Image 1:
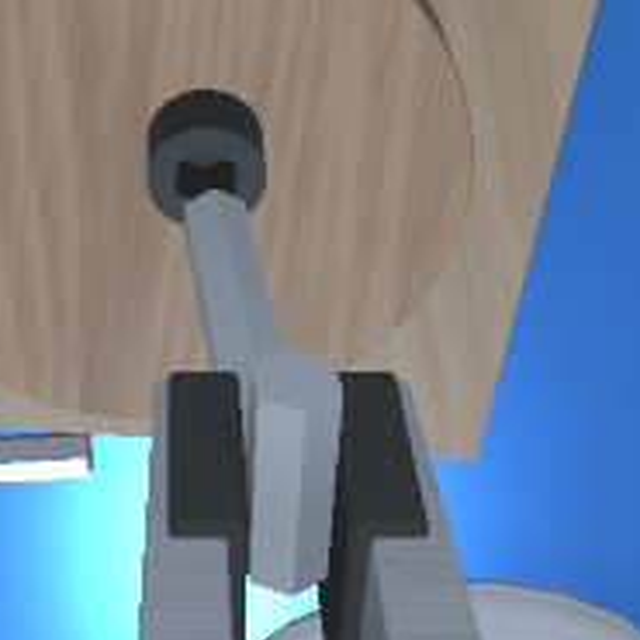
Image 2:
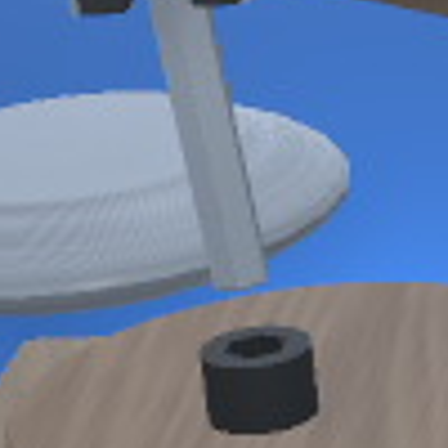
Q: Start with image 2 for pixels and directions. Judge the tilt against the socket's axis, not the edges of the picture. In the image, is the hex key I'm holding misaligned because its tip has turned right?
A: Yes
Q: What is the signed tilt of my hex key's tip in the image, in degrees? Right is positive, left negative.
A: 5.6°
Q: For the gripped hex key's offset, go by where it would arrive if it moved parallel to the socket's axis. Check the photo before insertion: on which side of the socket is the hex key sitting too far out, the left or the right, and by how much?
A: The left, 0.8 mm
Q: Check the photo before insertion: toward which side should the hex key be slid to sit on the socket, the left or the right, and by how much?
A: The right, 0.8 mm
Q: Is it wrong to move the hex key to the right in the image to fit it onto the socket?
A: No
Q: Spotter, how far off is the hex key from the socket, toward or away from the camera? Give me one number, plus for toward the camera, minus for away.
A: +1.3 mm
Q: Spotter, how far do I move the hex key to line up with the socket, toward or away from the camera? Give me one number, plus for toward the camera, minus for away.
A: -1.3 mm
